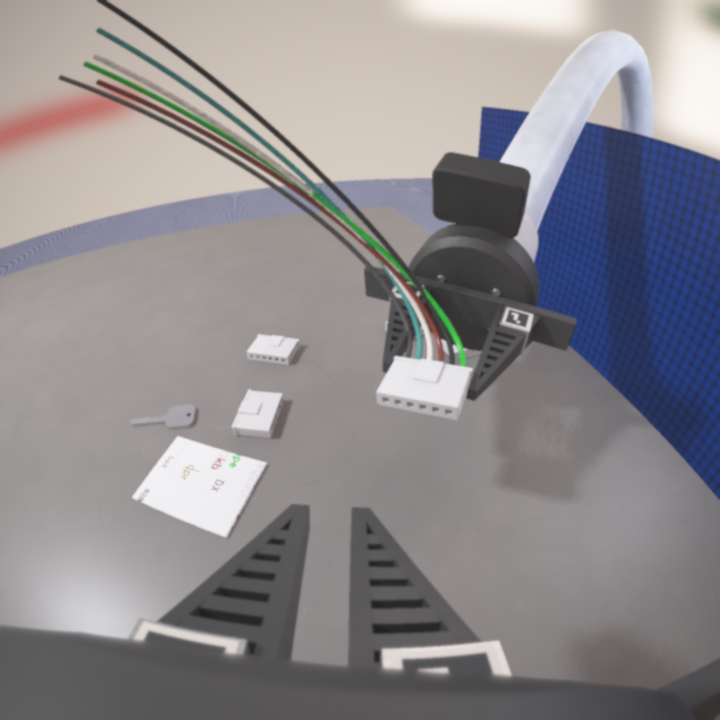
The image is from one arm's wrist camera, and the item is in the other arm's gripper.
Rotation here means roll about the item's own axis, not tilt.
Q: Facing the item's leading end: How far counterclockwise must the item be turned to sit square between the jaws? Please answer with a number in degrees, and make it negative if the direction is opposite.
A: -7
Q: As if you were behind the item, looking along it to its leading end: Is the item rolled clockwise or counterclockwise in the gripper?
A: clockwise
